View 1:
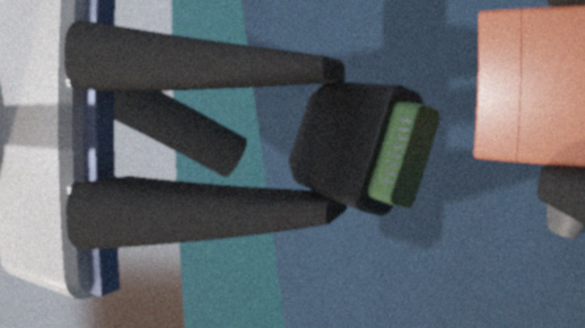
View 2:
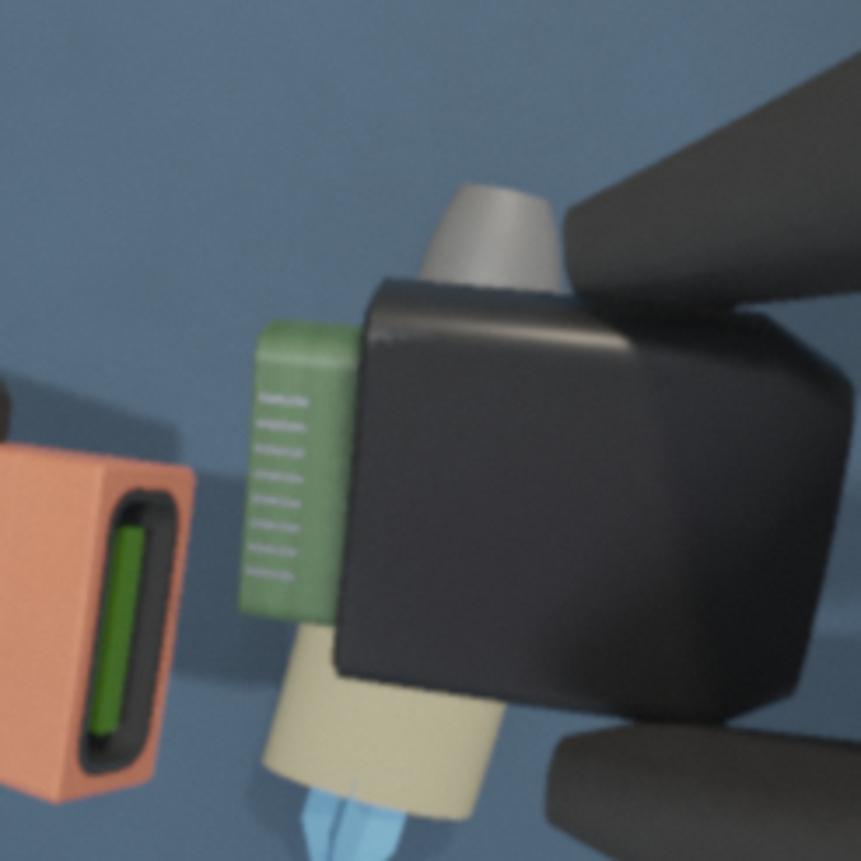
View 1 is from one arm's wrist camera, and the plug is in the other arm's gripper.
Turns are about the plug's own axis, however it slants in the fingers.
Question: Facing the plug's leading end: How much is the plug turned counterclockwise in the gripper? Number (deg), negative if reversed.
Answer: -20

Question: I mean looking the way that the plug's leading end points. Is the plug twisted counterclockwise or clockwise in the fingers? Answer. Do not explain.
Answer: Counterclockwise

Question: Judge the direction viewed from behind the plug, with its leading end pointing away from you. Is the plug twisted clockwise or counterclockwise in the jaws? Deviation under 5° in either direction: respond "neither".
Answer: Counterclockwise
